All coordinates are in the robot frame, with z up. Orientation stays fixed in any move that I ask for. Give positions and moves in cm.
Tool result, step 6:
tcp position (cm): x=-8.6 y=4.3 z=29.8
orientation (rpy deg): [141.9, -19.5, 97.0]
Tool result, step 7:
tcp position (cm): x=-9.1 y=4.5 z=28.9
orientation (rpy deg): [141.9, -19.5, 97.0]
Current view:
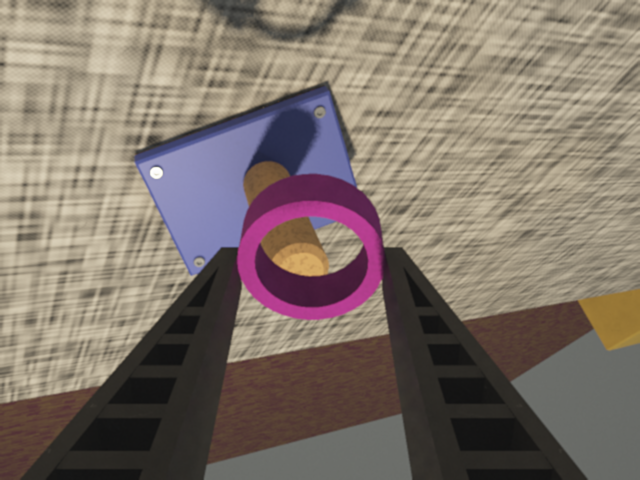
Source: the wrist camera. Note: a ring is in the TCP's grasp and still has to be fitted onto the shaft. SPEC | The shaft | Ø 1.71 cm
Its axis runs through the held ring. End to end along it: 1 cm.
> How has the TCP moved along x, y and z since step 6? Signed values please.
x=-0.5 y=0.2 z=-0.9
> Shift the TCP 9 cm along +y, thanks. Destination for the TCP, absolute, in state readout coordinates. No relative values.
x=-9.1 y=13.5 z=28.9
